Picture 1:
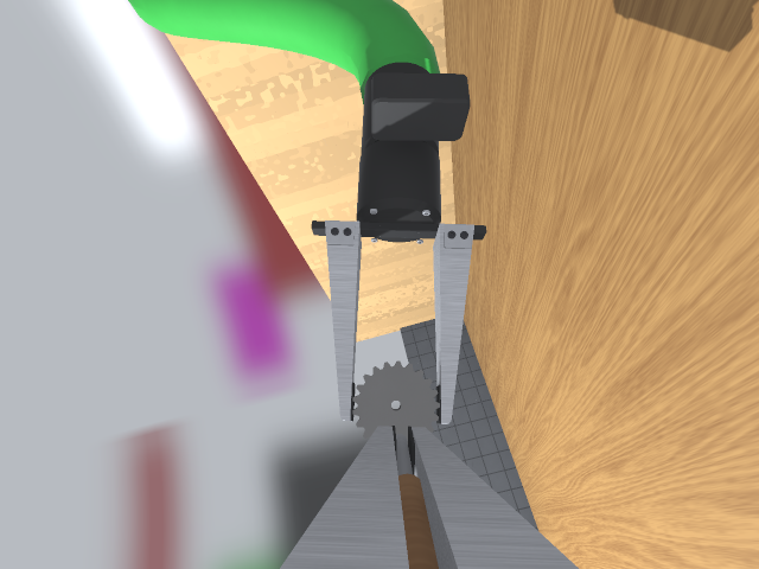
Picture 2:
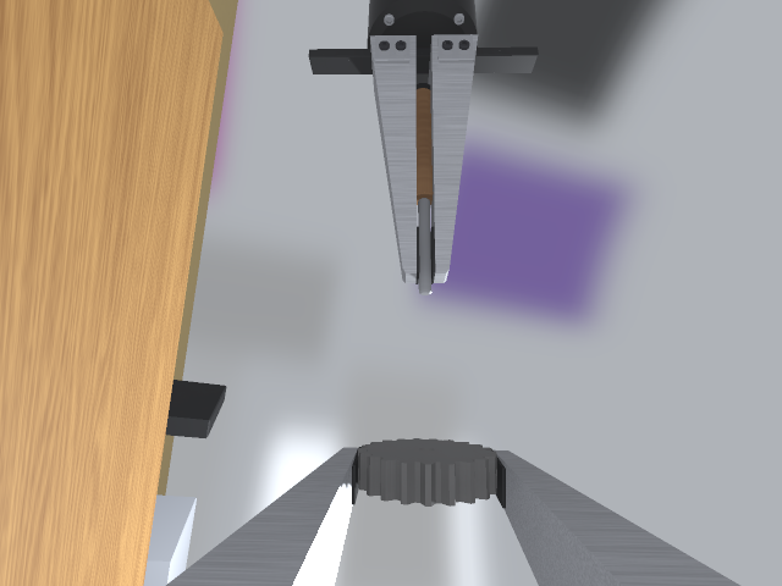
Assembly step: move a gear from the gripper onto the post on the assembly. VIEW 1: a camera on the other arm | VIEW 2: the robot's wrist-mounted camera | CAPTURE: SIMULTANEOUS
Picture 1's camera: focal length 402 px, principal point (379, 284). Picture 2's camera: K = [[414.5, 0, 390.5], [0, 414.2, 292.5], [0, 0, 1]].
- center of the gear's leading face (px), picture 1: (396, 405)
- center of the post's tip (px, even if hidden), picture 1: (400, 439)
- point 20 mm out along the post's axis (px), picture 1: (398, 425)
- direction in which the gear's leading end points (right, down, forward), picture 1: [0.00, -0.23, -0.97]
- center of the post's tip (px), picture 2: (425, 293)
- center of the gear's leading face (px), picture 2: (426, 449)
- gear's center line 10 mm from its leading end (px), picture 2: (426, 478)
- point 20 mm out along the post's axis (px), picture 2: (425, 340)
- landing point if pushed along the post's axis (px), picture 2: (424, 295)
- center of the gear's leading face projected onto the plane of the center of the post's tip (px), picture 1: (401, 442)
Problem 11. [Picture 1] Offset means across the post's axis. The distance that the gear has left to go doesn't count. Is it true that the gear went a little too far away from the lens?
Yes
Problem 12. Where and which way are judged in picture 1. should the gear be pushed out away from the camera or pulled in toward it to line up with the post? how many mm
pulled in toward the camera, 1 mm
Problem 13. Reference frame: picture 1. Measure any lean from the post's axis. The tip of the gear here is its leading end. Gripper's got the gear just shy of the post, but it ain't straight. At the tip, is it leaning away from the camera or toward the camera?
Toward
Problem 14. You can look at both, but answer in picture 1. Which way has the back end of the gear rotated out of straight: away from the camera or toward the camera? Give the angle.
Away from the camera, 10°
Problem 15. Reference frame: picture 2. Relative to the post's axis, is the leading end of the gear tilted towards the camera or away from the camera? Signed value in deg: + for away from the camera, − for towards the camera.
-11
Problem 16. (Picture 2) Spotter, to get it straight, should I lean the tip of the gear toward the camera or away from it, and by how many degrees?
Away from the camera, 11°
